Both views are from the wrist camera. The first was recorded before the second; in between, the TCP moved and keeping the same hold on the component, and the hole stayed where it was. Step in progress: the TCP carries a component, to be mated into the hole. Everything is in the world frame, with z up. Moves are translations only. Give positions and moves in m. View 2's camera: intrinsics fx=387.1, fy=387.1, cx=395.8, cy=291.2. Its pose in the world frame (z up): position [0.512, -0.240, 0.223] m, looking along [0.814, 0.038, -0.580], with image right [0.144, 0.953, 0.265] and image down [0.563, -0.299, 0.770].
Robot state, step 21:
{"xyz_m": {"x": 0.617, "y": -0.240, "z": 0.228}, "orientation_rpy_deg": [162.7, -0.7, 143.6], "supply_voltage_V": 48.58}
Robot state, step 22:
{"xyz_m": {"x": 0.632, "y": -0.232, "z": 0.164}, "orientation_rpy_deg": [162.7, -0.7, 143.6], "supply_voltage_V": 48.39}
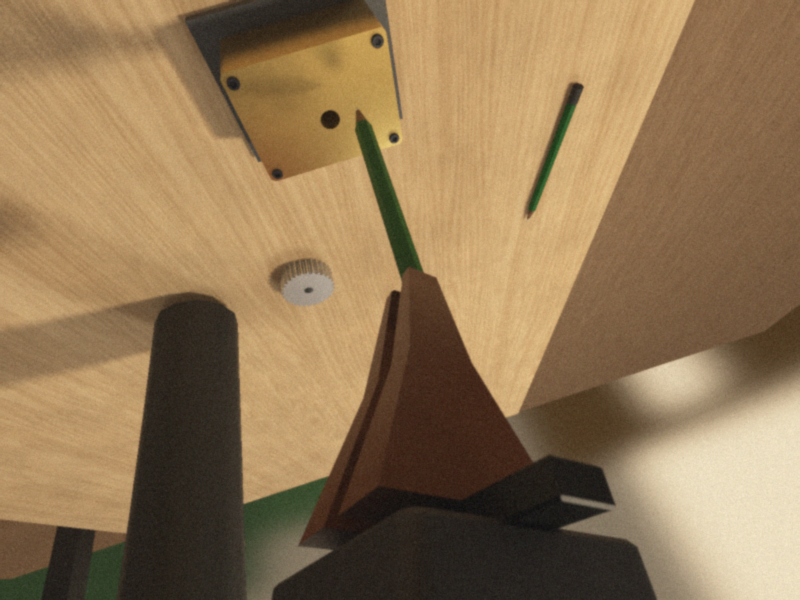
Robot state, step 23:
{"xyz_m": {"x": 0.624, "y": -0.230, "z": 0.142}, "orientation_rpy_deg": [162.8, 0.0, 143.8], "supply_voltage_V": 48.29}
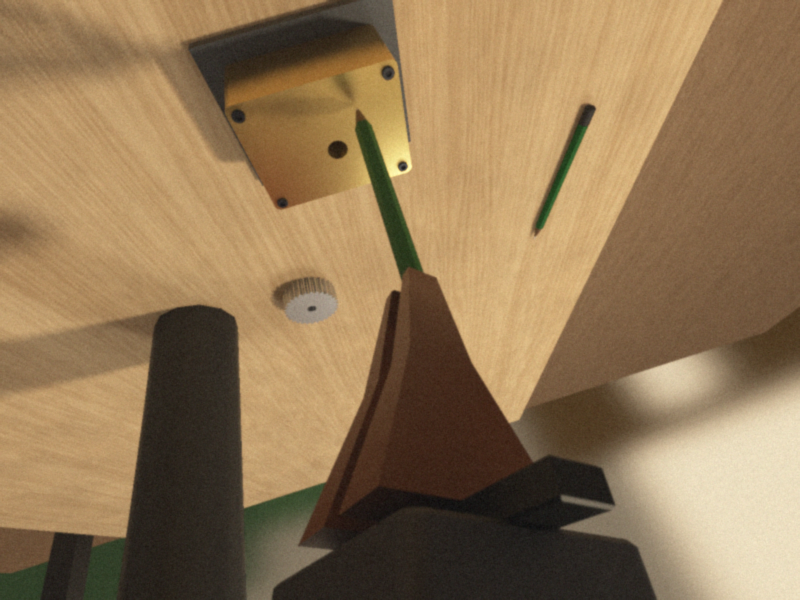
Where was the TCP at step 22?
{"x": 0.632, "y": -0.232, "z": 0.164}
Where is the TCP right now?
{"x": 0.624, "y": -0.230, "z": 0.142}
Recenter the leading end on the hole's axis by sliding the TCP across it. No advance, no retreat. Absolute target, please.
{"x": 0.646, "y": -0.246, "z": 0.142}
